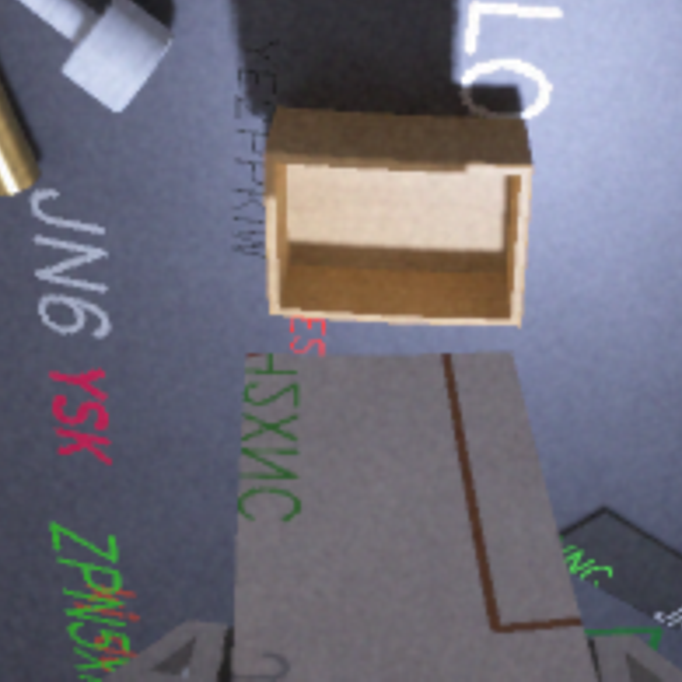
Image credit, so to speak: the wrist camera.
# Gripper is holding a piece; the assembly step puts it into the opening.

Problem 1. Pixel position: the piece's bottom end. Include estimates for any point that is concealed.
(379, 413)
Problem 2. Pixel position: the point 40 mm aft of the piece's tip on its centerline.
(404, 651)
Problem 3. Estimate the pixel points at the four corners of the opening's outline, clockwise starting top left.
(274, 162), (521, 174), (511, 319), (279, 308)
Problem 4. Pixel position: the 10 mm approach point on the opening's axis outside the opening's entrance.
(394, 279)
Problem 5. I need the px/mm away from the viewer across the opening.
4.7
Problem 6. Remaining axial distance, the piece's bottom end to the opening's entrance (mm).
45 mm
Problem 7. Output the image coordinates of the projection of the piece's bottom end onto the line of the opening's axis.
(386, 420)
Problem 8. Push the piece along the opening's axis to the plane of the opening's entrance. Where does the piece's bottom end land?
(390, 240)
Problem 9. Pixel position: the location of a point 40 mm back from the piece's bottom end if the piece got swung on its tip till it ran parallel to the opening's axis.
(367, 639)
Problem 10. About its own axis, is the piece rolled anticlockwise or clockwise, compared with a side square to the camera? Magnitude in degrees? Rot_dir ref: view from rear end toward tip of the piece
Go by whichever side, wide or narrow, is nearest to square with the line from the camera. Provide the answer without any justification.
Clockwise, 3°
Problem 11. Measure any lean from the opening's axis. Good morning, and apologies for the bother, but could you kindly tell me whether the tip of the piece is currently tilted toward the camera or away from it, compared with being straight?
Toward
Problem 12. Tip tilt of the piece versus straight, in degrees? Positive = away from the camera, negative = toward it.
-4°
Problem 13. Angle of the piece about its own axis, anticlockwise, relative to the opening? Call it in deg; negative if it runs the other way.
0
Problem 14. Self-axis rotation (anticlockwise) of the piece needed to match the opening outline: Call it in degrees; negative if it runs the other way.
0
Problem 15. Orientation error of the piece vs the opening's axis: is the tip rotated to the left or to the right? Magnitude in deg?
Left, 6°
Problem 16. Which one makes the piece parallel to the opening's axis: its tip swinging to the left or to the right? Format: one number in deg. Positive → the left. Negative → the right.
-6
